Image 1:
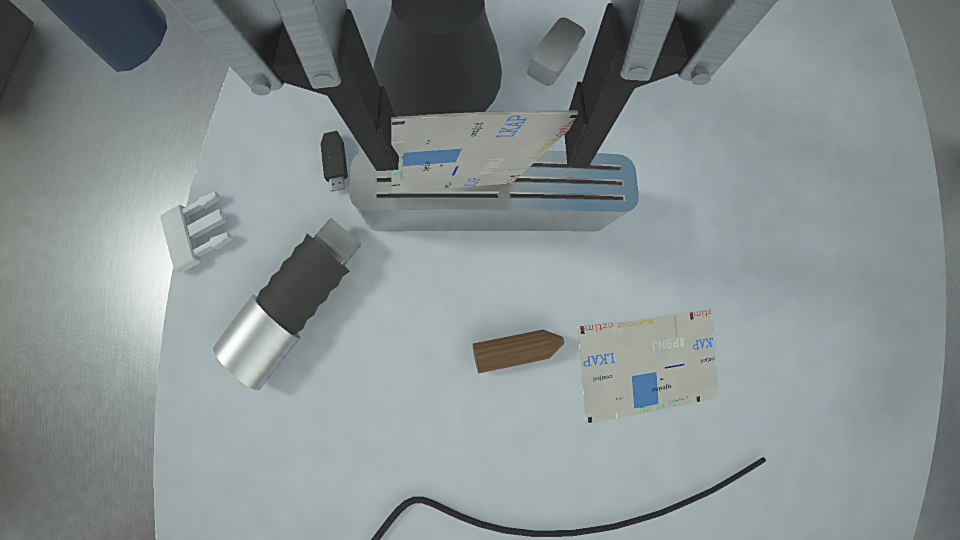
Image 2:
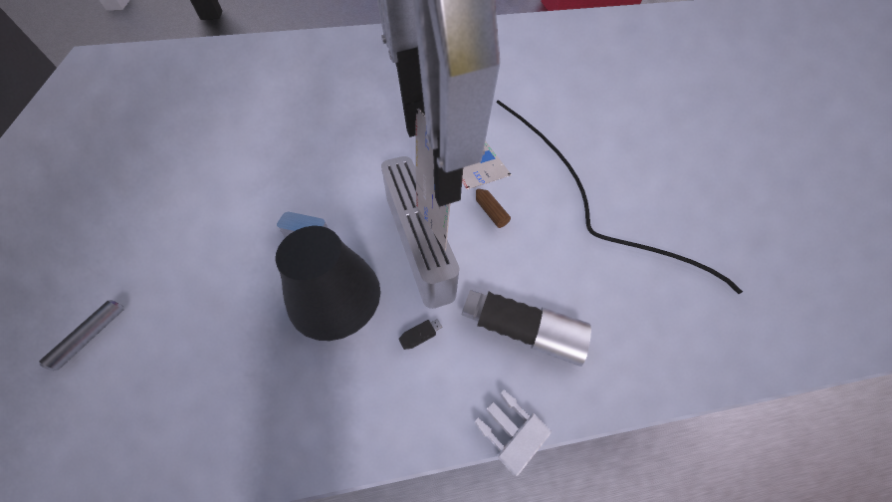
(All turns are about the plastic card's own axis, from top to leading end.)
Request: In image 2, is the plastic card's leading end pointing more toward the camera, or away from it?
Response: Away
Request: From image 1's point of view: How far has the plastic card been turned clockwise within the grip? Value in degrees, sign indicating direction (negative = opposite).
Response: -5
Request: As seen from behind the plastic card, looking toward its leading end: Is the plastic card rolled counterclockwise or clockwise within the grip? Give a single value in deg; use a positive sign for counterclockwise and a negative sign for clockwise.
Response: +5
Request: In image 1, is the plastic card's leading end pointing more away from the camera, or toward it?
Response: Away
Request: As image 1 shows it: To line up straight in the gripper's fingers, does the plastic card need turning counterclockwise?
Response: No
